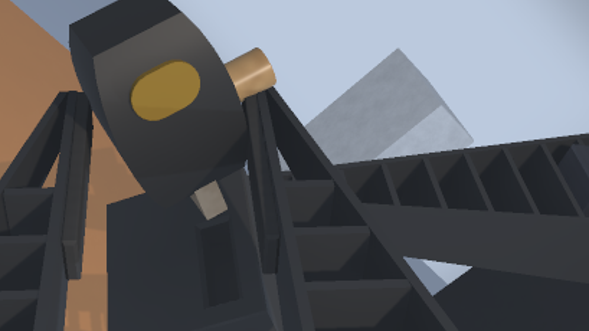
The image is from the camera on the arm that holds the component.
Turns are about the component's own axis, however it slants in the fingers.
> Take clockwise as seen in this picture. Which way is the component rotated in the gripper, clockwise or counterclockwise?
Counterclockwise
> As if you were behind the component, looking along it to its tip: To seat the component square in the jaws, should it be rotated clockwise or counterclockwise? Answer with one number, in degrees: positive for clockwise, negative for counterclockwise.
19
